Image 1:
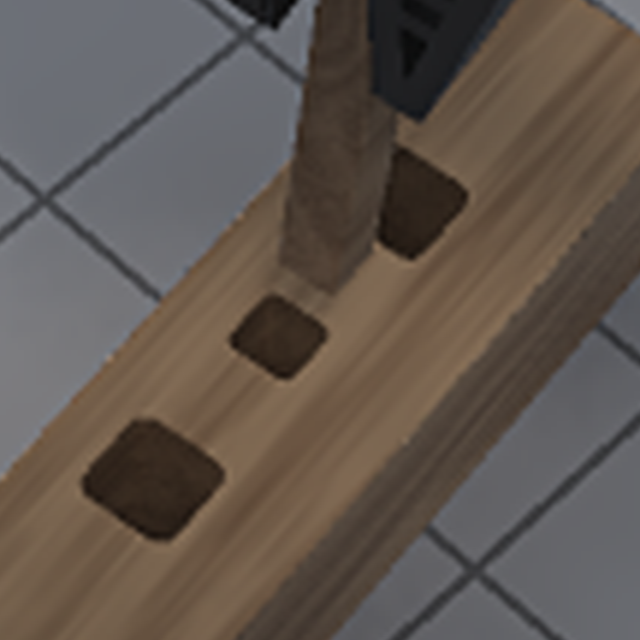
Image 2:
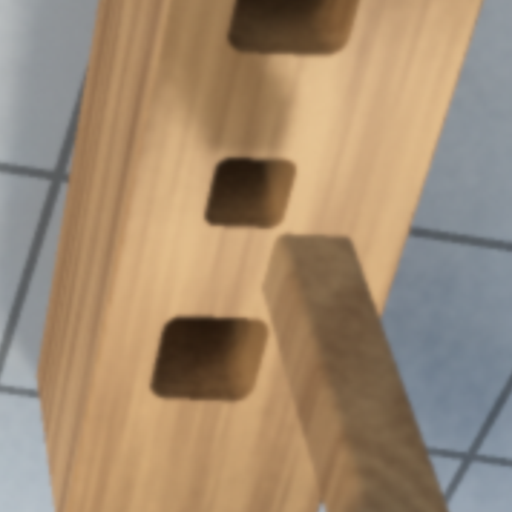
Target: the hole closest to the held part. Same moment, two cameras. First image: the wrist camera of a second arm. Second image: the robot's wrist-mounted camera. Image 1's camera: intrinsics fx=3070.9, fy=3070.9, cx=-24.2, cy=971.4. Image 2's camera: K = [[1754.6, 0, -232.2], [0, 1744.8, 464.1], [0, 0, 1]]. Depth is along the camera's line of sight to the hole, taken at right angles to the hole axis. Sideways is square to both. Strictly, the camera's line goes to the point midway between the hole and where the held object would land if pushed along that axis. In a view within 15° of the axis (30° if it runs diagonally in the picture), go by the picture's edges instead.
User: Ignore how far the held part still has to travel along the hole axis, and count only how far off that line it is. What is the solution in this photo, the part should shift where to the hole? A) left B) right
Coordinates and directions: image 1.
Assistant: A
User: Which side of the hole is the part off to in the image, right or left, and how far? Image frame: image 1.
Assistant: Right, 3 mm
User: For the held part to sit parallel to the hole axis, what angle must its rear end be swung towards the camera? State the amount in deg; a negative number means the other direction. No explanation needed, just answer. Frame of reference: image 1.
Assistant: -2
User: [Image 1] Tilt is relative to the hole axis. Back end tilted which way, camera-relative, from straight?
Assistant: Toward the camera.
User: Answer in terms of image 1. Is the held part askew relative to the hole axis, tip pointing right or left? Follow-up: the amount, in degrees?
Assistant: 1 degree right
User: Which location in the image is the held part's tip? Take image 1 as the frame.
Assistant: (324, 255)
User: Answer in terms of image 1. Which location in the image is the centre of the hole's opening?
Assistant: (279, 337)
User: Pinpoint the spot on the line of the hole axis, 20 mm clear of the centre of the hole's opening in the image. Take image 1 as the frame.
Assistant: (301, 222)
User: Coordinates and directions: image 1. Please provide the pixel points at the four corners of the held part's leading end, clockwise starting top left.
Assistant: (316, 211), (376, 250), (332, 300), (272, 261)
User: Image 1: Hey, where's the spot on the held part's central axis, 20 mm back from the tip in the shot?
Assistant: (346, 136)
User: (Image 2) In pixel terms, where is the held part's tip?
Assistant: (305, 263)
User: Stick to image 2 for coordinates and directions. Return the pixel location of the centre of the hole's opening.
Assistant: (249, 193)
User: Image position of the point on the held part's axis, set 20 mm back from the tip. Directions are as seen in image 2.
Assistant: (349, 399)
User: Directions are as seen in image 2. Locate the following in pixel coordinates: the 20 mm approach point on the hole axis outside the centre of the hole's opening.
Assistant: (286, 306)
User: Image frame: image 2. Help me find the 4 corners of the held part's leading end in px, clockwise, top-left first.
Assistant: (276, 230), (353, 234), (334, 295), (259, 292)
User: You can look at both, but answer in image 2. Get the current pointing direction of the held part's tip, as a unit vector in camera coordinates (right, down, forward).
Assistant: [0.03, -0.68, 0.73]
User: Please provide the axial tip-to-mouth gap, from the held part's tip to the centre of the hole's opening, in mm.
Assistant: 15
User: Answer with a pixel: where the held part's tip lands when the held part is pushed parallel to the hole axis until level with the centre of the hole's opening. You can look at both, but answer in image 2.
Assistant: (276, 181)
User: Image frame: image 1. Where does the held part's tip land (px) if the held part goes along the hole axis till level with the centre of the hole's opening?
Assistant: (307, 339)
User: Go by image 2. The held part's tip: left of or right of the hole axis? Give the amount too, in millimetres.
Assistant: 3 mm right
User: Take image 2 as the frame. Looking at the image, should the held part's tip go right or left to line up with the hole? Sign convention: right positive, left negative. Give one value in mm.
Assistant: -3
